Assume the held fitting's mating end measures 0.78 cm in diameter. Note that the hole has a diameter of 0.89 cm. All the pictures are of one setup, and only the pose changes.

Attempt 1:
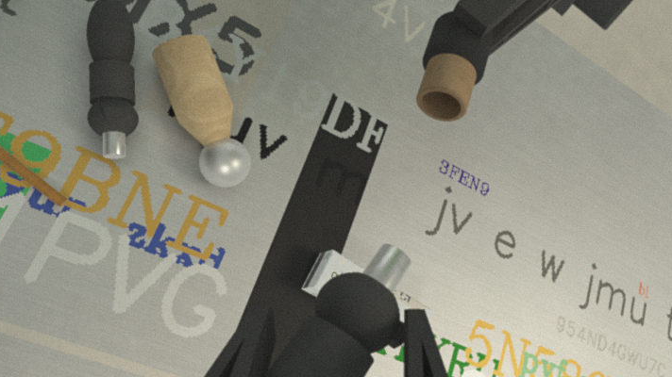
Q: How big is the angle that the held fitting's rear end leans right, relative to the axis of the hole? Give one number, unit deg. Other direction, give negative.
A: -16
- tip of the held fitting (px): x=396, y=254
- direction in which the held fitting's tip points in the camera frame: [0.51, -0.73, 0.45]

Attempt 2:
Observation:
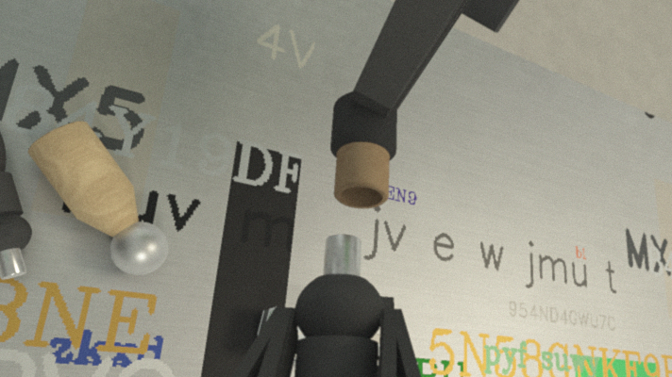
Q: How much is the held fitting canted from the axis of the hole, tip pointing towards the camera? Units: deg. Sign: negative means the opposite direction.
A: 4
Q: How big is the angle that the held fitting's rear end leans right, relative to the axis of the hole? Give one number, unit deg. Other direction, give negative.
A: 0
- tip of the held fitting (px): x=343, y=240
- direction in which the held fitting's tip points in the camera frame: [0.00, -0.91, 0.41]

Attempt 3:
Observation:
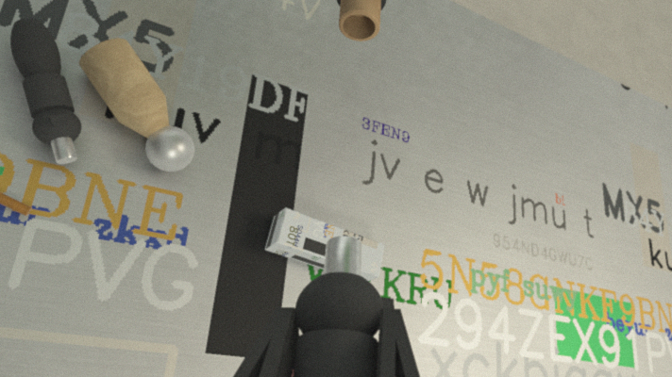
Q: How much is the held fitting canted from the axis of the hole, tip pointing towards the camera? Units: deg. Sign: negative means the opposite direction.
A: 0
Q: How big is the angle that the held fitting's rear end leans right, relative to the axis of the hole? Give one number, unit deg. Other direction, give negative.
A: 0
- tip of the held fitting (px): x=344, y=243
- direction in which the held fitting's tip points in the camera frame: [0.00, -0.86, 0.51]

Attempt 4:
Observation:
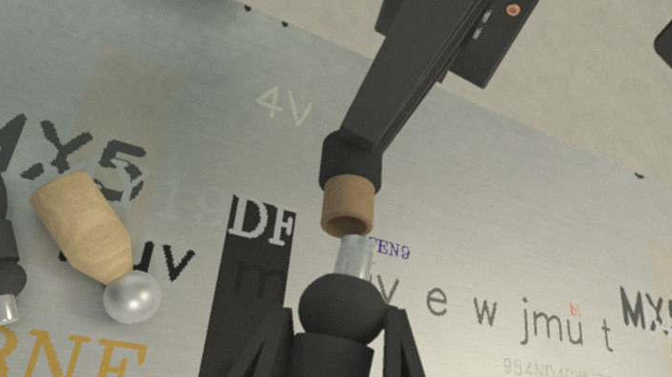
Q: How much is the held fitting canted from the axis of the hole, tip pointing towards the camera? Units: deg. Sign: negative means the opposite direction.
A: 13
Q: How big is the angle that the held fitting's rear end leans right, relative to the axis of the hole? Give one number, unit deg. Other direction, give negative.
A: -9
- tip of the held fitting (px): x=359, y=241
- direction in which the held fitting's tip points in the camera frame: [0.18, -0.90, 0.39]

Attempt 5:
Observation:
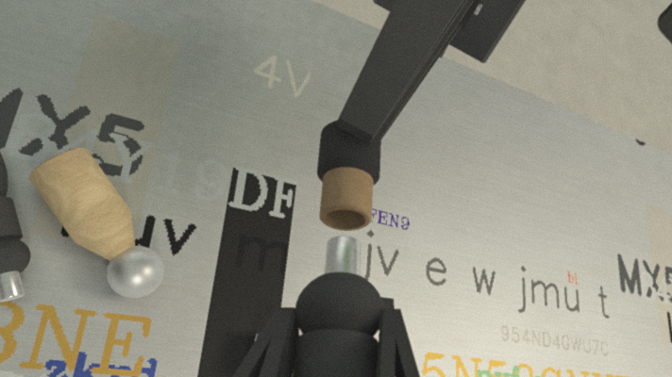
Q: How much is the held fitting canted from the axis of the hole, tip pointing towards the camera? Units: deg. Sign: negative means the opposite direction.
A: 0
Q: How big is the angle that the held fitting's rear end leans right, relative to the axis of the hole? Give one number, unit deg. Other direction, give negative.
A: 0
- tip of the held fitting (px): x=344, y=243
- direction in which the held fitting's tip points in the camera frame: [0.00, -0.86, 0.51]
